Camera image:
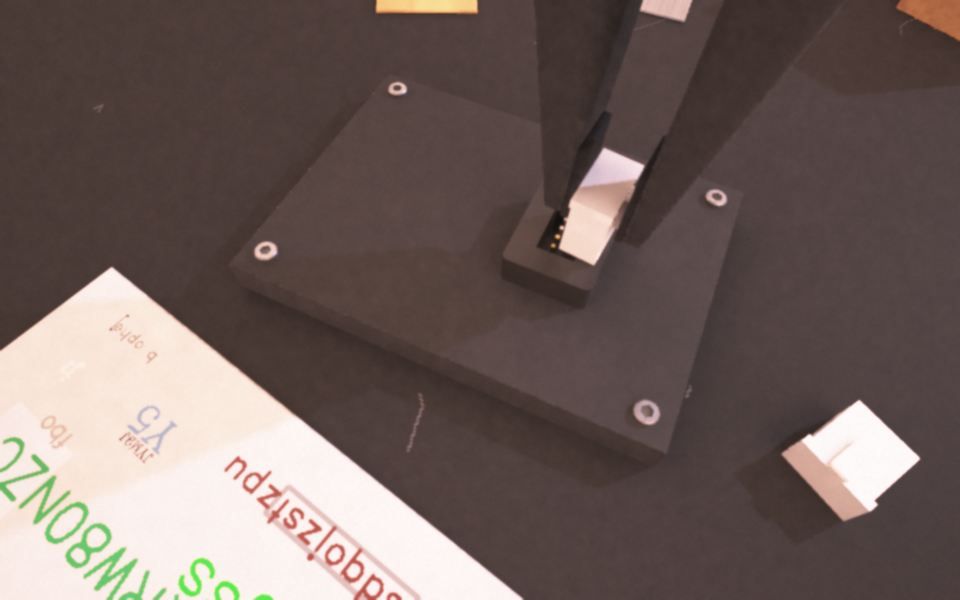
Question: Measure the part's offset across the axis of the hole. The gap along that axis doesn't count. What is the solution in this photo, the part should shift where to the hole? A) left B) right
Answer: A
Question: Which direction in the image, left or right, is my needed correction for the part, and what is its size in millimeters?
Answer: Left, 4.7 mm
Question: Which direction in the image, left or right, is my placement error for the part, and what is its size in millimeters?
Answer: Right, 4.7 mm
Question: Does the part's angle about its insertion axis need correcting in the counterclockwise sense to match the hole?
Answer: Yes.
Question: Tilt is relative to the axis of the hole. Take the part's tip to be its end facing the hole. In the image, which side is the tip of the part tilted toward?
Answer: Left
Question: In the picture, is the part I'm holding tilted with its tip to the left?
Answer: Yes
